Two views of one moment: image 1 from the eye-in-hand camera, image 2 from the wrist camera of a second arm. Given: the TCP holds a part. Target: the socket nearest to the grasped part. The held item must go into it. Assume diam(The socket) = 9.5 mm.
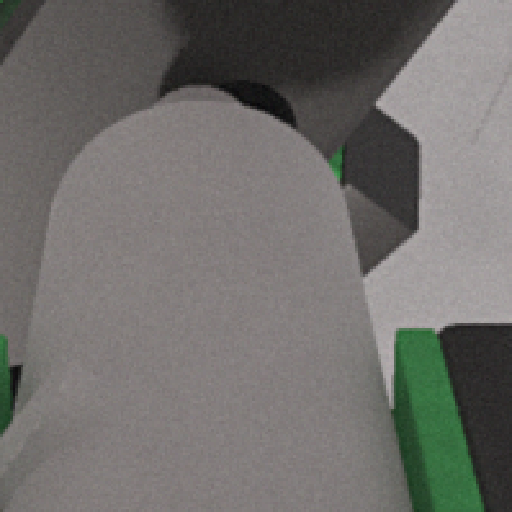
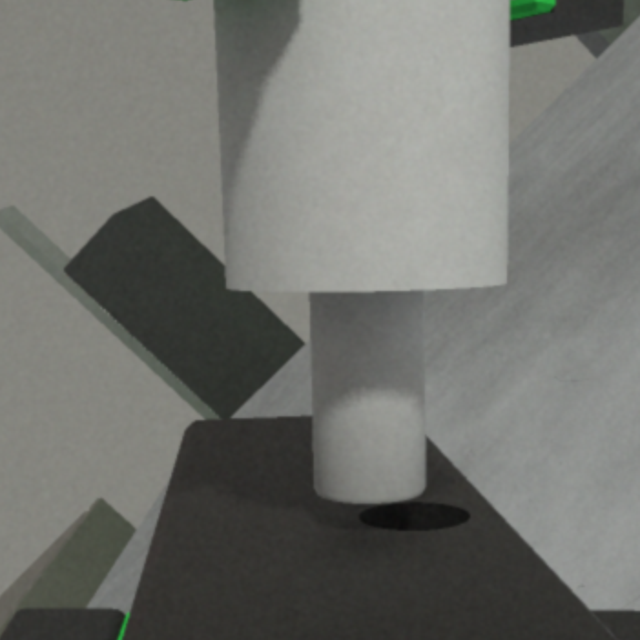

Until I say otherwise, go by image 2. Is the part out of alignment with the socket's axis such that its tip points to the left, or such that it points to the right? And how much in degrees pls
0°
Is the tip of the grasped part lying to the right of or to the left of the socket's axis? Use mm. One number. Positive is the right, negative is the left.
-3.6
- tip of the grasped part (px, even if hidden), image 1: (197, 133)
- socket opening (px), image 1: (242, 130)
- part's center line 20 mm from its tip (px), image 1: (199, 258)
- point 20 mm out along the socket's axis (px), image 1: (251, 252)
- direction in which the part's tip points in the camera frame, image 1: [0.00, -0.36, 0.93]
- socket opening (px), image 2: (414, 515)
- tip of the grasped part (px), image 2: (370, 490)
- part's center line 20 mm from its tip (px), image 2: (365, 246)
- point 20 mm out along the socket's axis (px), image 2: (410, 278)
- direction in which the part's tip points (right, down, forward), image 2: [0.02, 0.99, 0.14]
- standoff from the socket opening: 2.7 mm
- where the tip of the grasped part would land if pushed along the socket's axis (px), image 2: (370, 522)
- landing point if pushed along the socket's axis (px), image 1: (197, 119)
